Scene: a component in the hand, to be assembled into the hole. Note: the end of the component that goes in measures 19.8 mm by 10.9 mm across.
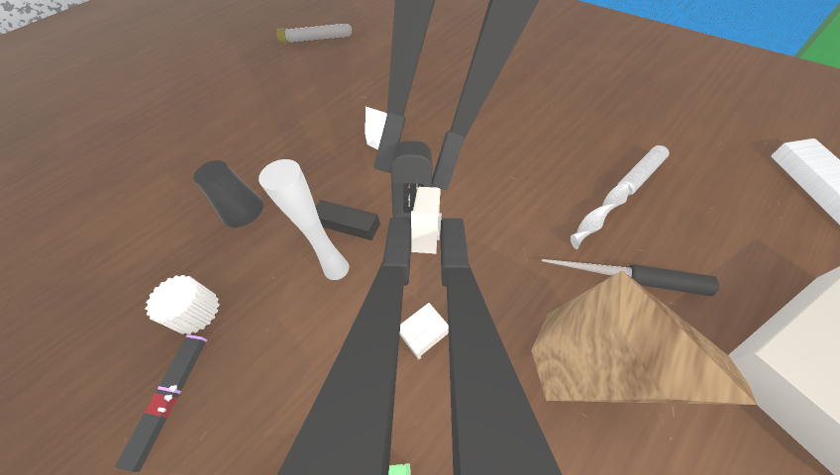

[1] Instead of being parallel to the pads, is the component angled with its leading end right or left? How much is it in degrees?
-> right, 4 degrees
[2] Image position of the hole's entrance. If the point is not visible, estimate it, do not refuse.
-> (413, 198)
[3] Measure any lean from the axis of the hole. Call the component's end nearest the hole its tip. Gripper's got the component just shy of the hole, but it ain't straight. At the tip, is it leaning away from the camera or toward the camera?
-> Away
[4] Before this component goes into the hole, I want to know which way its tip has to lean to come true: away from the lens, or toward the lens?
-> Toward the lens
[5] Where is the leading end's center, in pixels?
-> (428, 204)
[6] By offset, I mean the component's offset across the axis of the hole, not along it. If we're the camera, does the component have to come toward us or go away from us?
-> away from us
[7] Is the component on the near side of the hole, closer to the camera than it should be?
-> Yes
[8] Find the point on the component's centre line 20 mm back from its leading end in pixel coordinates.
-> (425, 228)
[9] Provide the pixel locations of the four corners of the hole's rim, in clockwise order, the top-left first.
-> (402, 183), (423, 183), (422, 213), (403, 212)
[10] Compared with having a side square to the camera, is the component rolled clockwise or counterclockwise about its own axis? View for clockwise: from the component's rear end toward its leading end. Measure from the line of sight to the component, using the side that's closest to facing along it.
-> counterclockwise
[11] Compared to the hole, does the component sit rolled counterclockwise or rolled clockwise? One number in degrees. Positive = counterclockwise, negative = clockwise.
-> 1
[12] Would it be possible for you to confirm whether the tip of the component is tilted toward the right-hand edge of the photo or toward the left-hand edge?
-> It is tilted toward the right-hand edge.
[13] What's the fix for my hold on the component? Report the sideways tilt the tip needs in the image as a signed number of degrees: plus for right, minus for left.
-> -6°
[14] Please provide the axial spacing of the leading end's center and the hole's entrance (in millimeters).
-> 21.0 mm
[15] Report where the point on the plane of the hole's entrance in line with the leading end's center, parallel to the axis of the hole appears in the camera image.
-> (427, 181)
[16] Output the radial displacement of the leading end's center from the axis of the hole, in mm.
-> 14.1 mm
